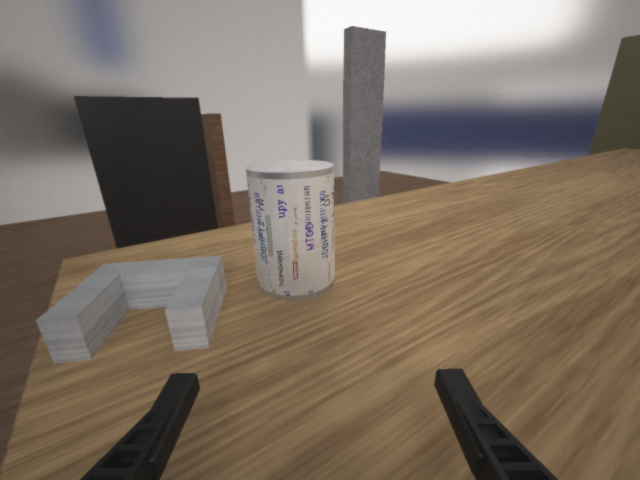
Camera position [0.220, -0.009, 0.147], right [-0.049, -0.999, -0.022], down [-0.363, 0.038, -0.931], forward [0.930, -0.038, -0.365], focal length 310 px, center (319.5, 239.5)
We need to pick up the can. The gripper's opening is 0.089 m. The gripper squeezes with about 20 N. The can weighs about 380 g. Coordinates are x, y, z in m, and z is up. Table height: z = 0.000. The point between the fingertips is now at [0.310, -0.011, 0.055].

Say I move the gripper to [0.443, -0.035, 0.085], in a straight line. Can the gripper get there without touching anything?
Yes.

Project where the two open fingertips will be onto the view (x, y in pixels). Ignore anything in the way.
[281, 208] and [401, 206]

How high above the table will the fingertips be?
0.085 m

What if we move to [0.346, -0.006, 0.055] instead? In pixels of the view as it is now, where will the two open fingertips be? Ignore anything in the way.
[212, 323] and [395, 319]

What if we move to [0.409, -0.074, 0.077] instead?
[338, 231] and [474, 228]

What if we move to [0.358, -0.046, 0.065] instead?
[295, 288] and [468, 285]

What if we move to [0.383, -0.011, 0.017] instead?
[244, 337] and [383, 335]

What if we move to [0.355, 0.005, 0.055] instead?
[195, 313] and [369, 310]

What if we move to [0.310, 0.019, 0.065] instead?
[111, 365] and [355, 361]

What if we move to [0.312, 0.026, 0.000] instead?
[138, 475] and [337, 472]
